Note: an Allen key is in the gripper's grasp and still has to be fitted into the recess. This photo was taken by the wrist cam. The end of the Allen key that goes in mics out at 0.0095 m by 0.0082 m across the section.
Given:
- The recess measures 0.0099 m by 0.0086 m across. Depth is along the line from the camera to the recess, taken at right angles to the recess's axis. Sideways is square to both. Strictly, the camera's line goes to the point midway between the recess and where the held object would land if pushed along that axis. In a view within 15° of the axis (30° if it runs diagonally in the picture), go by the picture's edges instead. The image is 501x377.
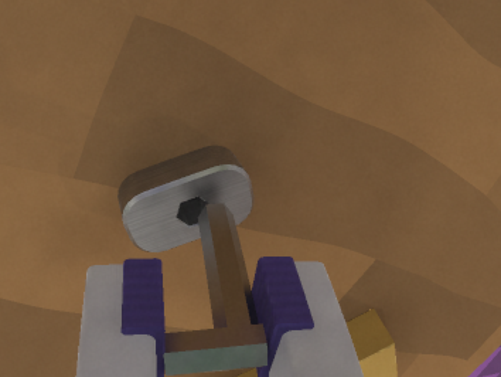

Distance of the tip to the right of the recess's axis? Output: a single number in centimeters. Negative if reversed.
0.49
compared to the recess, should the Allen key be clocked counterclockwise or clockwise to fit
counterclockwise
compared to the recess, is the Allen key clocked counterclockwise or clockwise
clockwise
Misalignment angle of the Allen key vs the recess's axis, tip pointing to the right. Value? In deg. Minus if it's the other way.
9
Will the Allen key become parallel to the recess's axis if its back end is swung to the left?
no
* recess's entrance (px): (194, 212)
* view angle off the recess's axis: 37°
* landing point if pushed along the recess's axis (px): (210, 205)
